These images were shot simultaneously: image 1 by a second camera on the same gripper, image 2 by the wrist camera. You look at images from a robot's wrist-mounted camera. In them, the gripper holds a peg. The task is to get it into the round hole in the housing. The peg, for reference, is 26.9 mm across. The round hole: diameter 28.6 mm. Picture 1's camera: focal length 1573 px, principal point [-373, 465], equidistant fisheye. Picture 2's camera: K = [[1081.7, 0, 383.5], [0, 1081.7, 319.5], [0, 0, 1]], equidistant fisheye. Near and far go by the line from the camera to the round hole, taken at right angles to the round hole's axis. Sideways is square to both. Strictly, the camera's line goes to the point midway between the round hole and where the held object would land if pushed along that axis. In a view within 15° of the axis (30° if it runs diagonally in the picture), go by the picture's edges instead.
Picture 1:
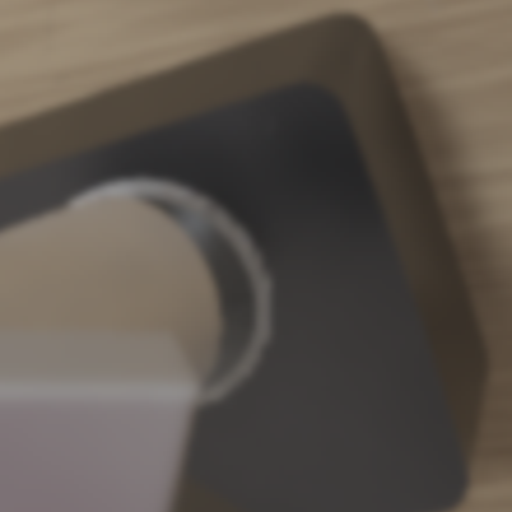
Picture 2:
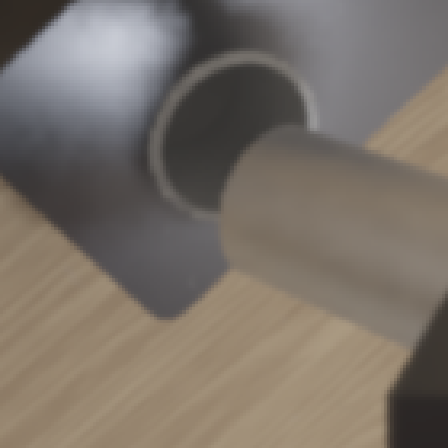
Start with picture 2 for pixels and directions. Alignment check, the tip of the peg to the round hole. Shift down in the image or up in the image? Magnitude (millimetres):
up, 4.2 mm
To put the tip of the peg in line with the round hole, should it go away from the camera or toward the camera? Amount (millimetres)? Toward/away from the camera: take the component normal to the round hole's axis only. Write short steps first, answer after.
Picture 2: tip at [266, 198], round hole at [237, 139]
Picture 1: tip at [138, 299], round hole at [150, 300]
Let g be the gap along the axis, d the offset away from picture 2's camera, and s the offset downward in picture 2
s ≈ 4.2 mm
In picture 2 it looks 10.2 mm out along the axis: 0.55 g + 0.83 d - 0.02 s = 10.2
In picture 1 it looks 0.7 mm out along the axis: 0.48 g - 0.47 d - 0.74 s = 0.7
Solving: g = 12.2 mm, d = 4.3 mm
So: toward, 4.3 mm
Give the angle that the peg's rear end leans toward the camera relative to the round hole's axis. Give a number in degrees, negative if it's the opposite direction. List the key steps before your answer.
If it were straight, the peg would be seen about 37° from end-on
It's seen about 52° from end-on
Its rear end leans 52 - 37 = 15° away from the camera, so its tip points toward the camera
So: -15
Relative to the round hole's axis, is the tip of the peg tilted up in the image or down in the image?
down
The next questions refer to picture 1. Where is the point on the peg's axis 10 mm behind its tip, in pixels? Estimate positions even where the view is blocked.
[88, 323]
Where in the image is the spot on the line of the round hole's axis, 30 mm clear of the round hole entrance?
[82, 408]
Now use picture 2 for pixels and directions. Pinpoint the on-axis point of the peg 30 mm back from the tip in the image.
[409, 255]
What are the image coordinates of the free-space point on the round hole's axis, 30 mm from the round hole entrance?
[318, 210]
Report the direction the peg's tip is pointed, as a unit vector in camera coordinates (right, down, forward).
[-0.80, -0.35, 0.49]
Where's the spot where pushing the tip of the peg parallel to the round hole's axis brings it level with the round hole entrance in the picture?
[236, 170]
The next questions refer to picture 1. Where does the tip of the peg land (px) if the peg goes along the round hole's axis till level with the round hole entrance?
[162, 261]
